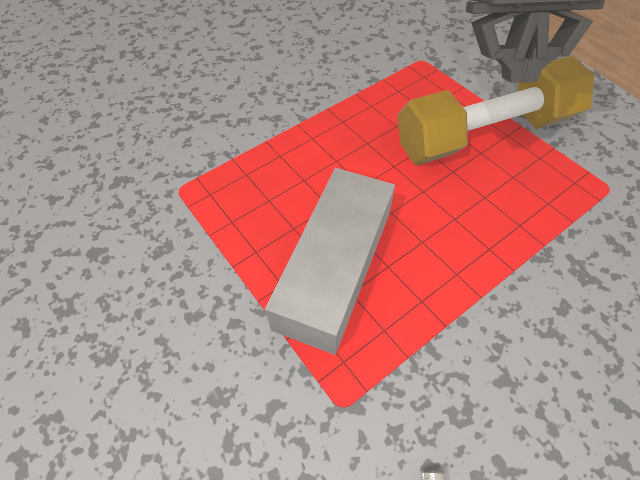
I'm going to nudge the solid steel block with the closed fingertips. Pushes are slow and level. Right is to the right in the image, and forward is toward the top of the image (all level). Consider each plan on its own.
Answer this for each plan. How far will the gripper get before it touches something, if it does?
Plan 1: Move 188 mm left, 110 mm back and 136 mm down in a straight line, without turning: About 169 mm
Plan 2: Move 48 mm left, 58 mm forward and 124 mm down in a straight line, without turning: About 90 mm
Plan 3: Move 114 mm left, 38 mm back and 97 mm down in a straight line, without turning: About 142 mm
